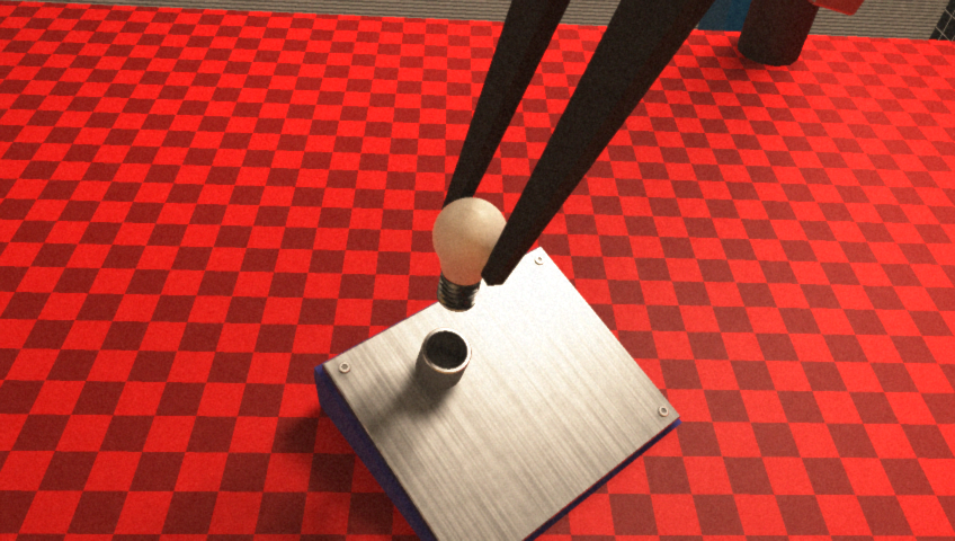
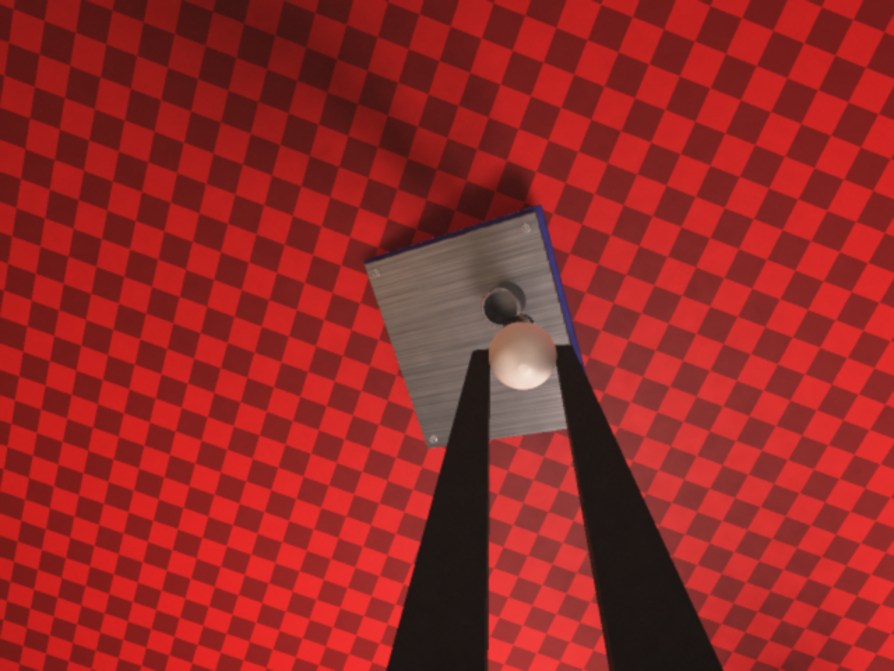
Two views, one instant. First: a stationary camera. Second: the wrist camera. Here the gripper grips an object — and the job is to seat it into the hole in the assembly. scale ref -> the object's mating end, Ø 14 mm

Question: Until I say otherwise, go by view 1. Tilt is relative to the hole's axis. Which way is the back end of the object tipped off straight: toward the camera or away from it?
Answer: The back end is tipped away from the camera.
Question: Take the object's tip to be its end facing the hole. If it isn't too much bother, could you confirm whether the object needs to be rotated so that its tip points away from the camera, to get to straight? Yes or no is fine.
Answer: Yes
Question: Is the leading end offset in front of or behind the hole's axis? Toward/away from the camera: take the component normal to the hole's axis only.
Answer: behind
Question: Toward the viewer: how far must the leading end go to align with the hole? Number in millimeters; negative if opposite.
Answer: 11.4
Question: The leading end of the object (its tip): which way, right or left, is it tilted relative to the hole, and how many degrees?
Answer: Right, 6°
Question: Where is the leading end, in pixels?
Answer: [456, 297]
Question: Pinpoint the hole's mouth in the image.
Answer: [447, 349]
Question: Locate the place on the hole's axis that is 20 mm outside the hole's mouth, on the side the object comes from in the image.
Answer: [458, 323]
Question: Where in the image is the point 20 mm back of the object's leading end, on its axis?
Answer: [465, 256]
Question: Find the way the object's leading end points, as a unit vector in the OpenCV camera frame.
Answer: [-0.17, 0.68, 0.72]
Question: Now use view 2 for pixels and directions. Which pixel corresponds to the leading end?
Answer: [519, 329]
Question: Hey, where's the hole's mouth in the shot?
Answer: [500, 308]
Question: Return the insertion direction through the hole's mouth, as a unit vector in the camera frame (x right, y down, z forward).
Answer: [0.30, -0.29, 0.91]
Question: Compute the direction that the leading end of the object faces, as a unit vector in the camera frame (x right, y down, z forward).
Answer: [0.10, -0.33, 0.94]
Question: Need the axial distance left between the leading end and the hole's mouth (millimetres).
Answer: 15.5
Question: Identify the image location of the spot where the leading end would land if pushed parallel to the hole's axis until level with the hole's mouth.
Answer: [525, 319]
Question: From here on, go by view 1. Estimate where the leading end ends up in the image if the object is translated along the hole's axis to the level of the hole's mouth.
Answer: [447, 318]
